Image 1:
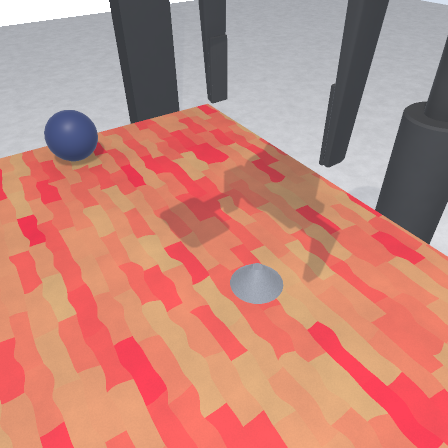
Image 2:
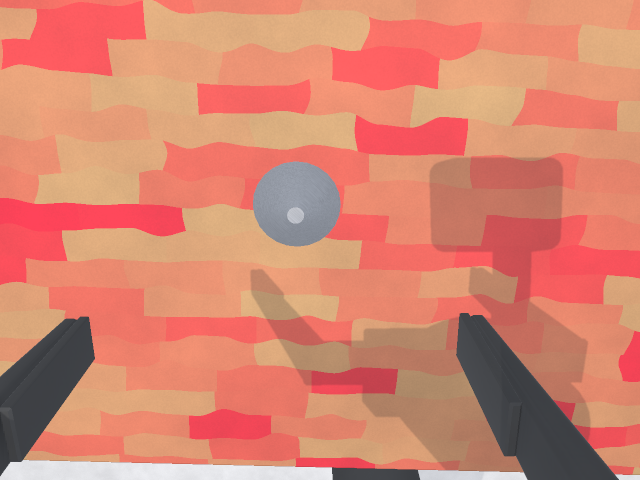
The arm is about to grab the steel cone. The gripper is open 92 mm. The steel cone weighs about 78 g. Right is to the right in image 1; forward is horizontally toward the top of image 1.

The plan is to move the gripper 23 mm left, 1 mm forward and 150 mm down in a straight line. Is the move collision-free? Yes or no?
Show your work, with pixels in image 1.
Path of the gripper's tip: (266, 127) to (228, 298)
Height above the table: 132 mm to -18 mm
After 134 mm, a finger hits the table at (194, 253).
Answer: No
